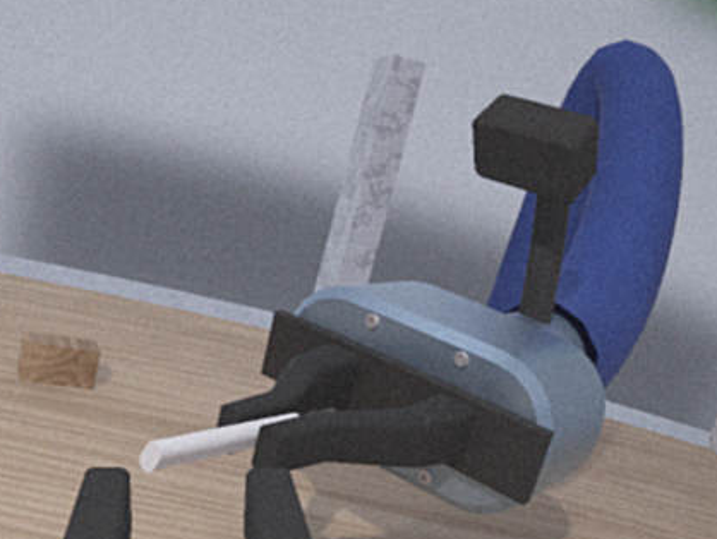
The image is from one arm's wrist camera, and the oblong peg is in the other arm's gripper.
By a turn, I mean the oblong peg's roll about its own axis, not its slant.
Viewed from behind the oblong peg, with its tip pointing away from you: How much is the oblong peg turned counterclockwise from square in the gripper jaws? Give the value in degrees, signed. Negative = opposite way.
24

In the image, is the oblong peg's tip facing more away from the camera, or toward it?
toward

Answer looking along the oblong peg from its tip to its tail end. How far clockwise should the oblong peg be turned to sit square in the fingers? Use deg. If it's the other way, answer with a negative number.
-24

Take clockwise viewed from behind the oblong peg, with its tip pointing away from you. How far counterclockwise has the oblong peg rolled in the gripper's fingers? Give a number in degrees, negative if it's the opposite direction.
24
